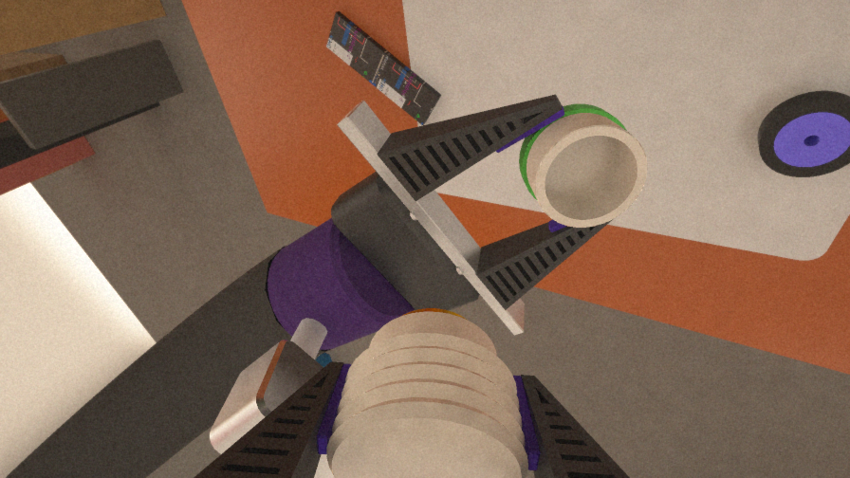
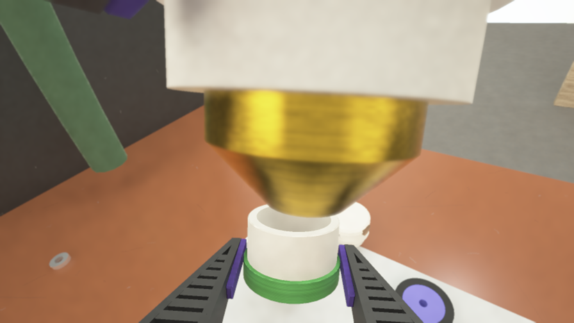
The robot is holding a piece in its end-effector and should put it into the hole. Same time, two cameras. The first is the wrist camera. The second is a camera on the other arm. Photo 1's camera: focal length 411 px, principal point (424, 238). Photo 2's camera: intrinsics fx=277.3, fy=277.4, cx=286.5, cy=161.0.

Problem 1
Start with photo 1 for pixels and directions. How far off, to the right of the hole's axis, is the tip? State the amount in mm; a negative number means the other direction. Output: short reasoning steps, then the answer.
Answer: Tip at (434, 323), hole at (590, 180)
Gap along the axis ≈ 27.7 mm
Pushed straight in, it lands at (435, 276)
Its miss has a component of 174.4 px to the left
Scale that way ≈ 2.77 px/mm
Offset = 174.4 / 2.77 = 63.0 mm
Answer: -63.0
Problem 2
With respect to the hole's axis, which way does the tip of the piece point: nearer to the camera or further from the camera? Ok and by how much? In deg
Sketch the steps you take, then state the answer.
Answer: If it were straight, the piece would be seen about 42° from end-on
It's seen about 43° from end-on
Its rear end leans 43 - 42 = 1° further from the camera, so its tip points nearer to the camera
Answer: 1° nearer
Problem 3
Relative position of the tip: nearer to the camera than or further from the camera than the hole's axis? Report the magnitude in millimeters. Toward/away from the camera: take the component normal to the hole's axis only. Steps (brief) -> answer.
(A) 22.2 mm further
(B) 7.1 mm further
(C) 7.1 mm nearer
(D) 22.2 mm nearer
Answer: Photo 1: tip at (434, 323), hole at (590, 180)
Photo 2: tip at (305, 201), hole at (293, 216)
Let g be the gap along the axis, d the offset away from photo 1's camera, and s the offset to the right in photo 1
s ≈ -63.0 mm
In photo 1 it looks 7.0 mm out along the axis: 0.48 g + 0.79 d + 0.38 s = 7.0
In photo 2 it looks 2.4 mm out along the axis: 0.94 g - 0.11 d + 0.34 s = 2.4
Solving: g = 27.9 mm, d = 22.2 mm
Answer: A
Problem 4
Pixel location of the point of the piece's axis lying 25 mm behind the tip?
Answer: (430, 384)
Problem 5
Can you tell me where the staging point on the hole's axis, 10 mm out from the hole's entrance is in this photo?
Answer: (600, 191)
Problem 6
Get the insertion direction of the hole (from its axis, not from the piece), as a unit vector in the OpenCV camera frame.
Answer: [0.04, -0.50, 0.87]
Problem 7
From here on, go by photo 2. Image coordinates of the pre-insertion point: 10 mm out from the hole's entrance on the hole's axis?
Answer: (295, 192)
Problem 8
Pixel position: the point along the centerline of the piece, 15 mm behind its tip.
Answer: (312, 104)
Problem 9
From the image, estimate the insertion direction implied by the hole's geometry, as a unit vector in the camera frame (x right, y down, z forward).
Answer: [-0.04, 0.99, 0.17]
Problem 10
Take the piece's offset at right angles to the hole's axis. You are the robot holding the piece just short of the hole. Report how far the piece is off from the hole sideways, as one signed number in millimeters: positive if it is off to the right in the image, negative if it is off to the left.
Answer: +2.5 mm
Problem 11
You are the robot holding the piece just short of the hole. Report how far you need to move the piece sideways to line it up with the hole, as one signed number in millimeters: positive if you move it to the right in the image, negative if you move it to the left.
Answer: -2.5 mm
